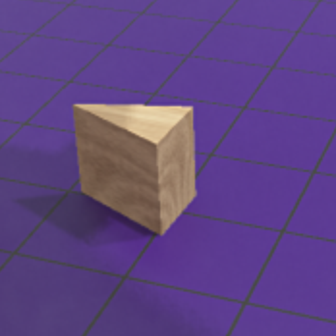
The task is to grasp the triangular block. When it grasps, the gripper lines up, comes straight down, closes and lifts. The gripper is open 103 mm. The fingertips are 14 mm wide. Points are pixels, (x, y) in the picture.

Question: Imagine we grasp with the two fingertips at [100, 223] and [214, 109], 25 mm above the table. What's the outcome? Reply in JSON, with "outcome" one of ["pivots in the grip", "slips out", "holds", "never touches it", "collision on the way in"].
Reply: {"outcome": "holds"}
